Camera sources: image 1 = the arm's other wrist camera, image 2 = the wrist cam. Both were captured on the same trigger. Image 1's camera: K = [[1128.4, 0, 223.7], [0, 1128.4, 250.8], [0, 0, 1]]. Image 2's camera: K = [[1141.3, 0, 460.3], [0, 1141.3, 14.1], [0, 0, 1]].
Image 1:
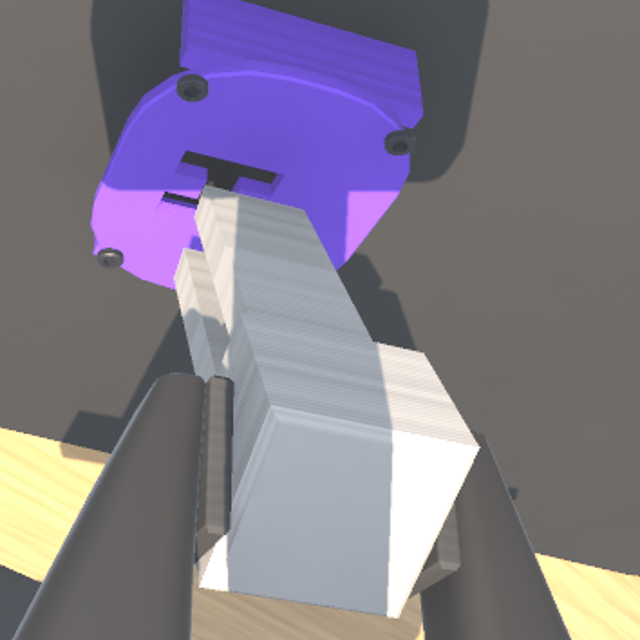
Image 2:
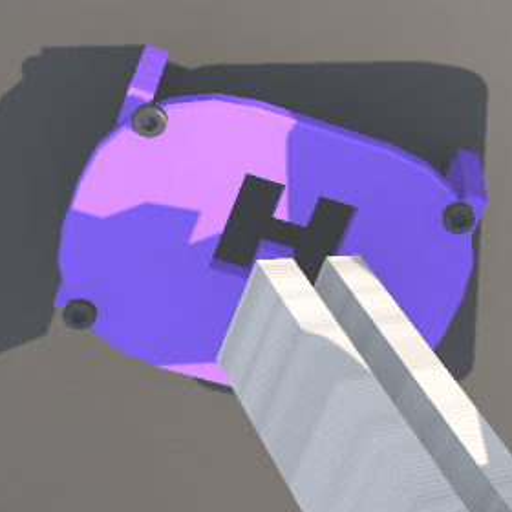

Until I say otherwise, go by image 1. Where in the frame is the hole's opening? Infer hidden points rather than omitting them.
(218, 193)
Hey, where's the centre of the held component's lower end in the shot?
(238, 244)
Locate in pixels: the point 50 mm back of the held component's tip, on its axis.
(316, 460)
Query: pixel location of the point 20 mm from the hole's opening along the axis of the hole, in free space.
(215, 311)
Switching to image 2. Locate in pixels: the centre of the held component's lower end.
(289, 306)
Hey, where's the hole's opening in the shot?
(283, 238)
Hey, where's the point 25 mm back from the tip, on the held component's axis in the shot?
(395, 466)
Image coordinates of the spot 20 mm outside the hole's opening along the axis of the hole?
(272, 342)
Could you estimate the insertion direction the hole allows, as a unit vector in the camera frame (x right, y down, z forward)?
[-0.09, -0.38, 0.92]
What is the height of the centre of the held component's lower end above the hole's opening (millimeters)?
10 mm
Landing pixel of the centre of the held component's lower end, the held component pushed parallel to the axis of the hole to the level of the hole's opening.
(293, 257)
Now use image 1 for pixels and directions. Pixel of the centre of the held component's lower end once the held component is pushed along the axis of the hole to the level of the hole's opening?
(239, 188)
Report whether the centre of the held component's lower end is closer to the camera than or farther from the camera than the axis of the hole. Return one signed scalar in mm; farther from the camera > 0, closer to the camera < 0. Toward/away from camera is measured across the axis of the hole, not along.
-1
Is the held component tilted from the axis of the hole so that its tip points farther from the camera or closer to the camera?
farther
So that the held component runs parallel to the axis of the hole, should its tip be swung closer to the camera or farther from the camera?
closer
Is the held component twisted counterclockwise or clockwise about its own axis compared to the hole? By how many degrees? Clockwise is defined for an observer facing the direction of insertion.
0.0 degrees
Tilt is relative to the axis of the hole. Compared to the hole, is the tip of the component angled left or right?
Left.
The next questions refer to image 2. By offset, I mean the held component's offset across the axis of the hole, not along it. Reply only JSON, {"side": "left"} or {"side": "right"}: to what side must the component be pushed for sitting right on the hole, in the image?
{"side": "left"}
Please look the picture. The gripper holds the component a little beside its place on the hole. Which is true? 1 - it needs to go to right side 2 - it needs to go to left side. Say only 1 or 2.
2
